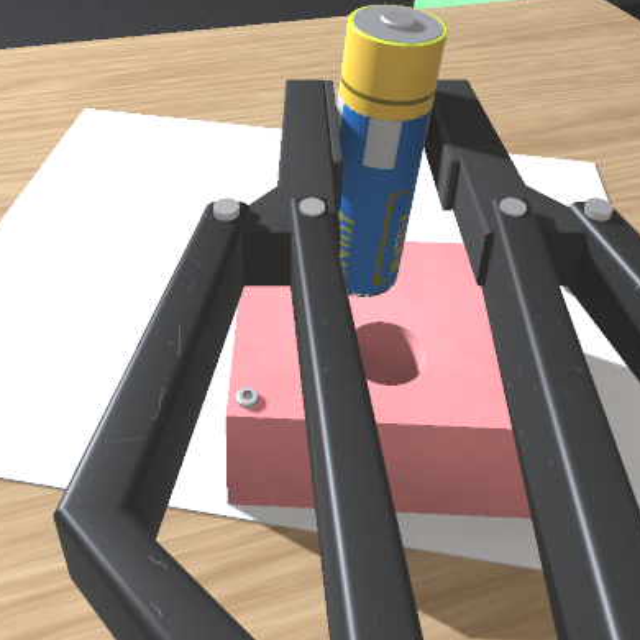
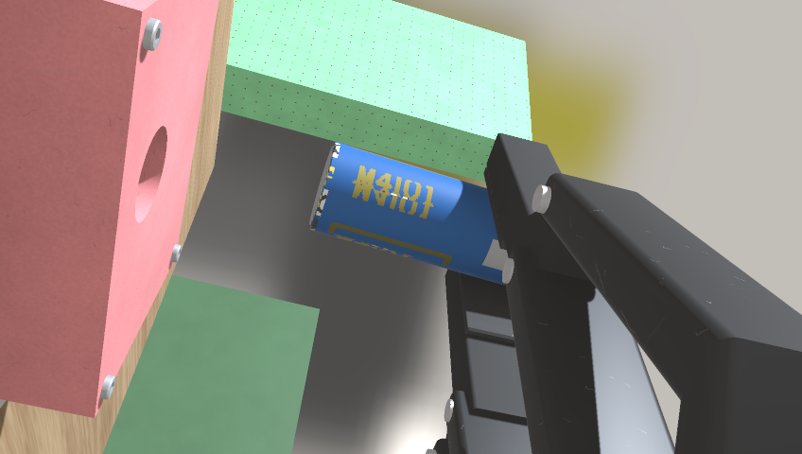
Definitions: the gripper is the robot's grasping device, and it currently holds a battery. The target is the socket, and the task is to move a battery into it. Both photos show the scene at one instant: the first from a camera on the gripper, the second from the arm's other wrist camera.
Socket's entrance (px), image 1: (385, 352)
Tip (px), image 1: (357, 268)
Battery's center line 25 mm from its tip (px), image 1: (369, 192)
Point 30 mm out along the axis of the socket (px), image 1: (396, 277)
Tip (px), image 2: (320, 185)
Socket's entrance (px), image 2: (151, 174)
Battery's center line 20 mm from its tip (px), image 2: (403, 209)
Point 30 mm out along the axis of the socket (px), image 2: (276, 206)
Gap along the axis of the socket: 38.8 mm
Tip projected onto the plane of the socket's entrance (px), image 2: (149, 140)
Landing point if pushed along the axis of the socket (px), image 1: (346, 369)
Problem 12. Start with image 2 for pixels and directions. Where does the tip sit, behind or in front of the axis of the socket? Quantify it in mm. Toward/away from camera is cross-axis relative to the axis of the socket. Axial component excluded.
In front, 11.6 mm
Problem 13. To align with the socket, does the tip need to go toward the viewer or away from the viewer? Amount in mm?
Away, 11.6 mm
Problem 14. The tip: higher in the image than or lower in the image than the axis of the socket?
Higher
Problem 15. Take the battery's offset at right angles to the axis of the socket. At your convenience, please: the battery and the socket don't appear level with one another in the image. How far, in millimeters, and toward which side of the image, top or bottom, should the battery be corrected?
Toward the bottom, 7.4 mm
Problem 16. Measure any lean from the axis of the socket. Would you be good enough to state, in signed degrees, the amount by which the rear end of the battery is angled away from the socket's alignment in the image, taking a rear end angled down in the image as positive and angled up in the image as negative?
+2°
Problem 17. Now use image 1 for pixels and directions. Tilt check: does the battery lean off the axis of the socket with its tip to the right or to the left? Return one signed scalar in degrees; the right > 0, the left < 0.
-2
